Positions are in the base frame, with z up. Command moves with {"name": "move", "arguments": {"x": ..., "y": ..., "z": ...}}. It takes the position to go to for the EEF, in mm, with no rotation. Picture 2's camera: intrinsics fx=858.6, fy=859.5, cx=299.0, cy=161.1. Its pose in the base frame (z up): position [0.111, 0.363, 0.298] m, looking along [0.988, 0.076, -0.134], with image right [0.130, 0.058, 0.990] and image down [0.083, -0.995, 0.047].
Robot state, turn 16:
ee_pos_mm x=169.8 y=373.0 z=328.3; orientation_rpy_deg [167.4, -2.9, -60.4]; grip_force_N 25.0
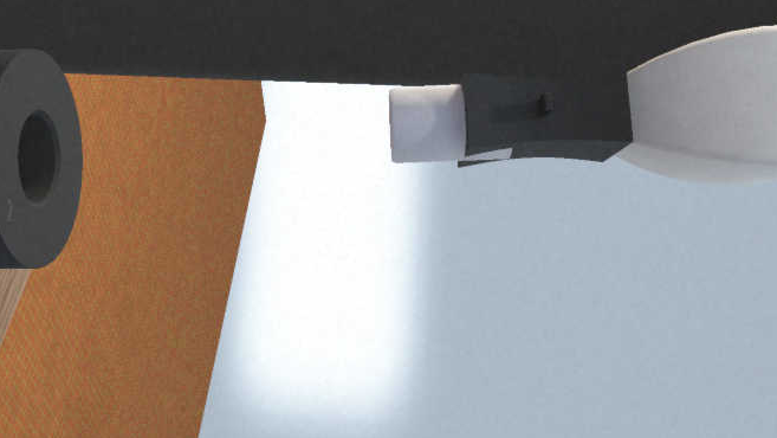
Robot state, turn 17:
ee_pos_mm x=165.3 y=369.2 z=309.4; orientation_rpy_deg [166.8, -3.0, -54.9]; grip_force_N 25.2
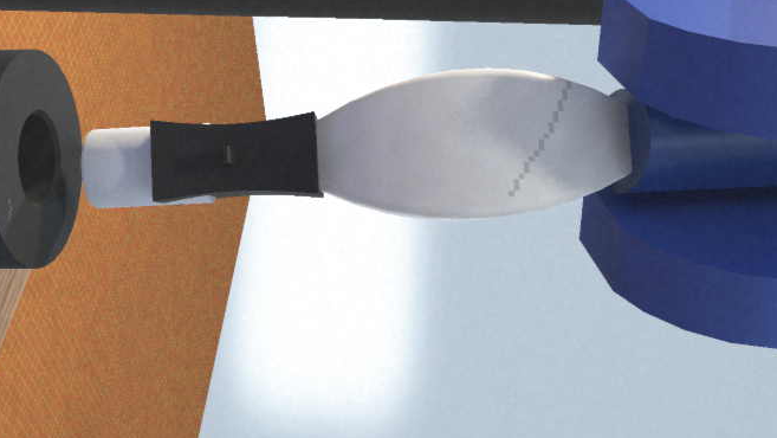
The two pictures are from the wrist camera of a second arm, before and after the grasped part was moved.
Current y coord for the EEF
369.2
